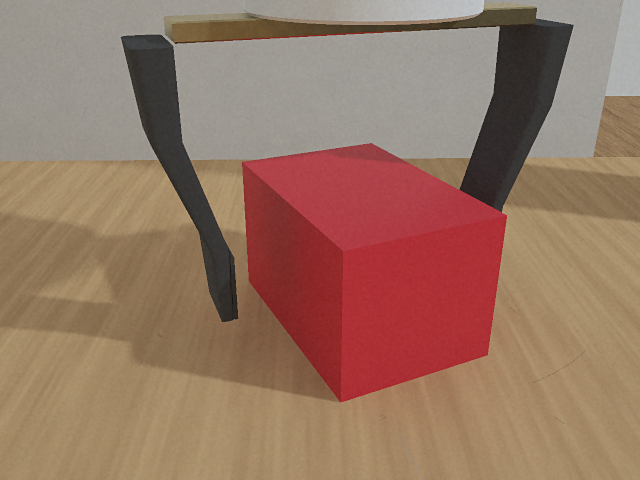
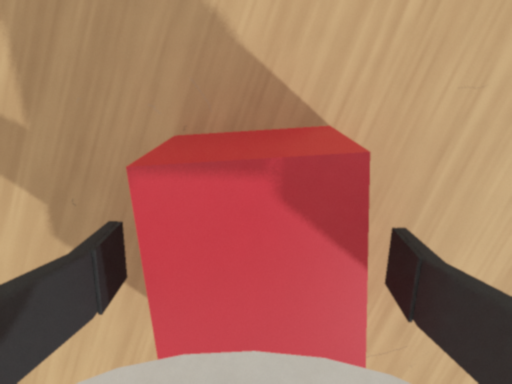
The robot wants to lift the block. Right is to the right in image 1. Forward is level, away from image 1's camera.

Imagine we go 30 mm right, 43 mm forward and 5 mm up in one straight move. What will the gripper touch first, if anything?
The block
